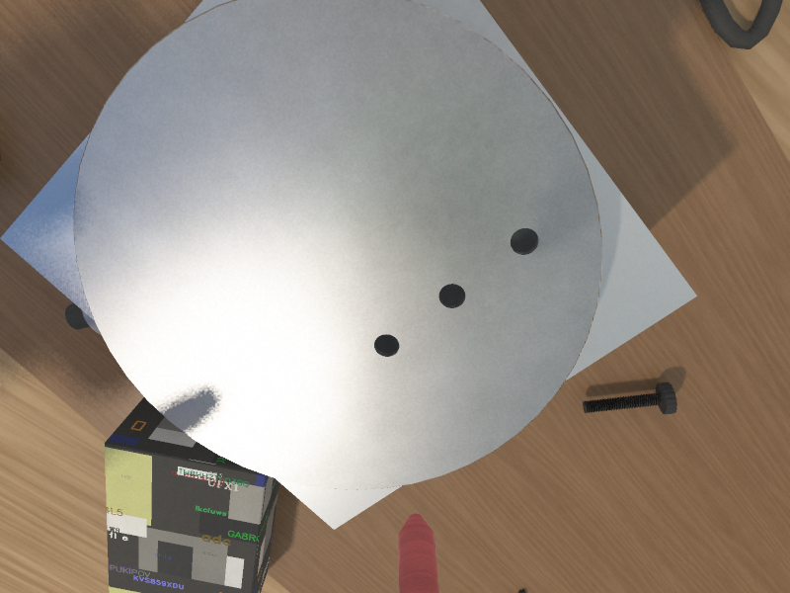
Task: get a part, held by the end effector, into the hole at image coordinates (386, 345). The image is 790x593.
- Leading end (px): (415, 518)
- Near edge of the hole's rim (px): (387, 334)
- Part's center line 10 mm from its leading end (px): (417, 558)
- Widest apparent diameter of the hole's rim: 25 px
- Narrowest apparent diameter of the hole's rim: 22 px
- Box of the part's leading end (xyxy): [408, 513, 422, 522]
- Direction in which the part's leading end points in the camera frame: [-0.01, -0.49, 0.87]
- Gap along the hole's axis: 62 mm
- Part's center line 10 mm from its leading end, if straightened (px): (413, 554)
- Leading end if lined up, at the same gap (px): (363, 480)
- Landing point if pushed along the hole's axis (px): (421, 373)
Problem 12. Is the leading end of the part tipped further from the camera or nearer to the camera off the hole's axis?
Nearer
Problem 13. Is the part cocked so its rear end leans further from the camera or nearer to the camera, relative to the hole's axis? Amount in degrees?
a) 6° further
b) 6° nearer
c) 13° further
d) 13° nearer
a
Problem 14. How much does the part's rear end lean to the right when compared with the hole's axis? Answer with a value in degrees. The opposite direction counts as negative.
5
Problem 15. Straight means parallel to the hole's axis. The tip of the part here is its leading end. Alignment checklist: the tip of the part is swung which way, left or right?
left
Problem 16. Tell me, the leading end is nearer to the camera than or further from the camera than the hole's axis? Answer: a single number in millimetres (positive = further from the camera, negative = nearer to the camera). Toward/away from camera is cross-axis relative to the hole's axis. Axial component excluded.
9
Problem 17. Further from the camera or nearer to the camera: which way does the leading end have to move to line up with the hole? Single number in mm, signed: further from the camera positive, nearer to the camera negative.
-9
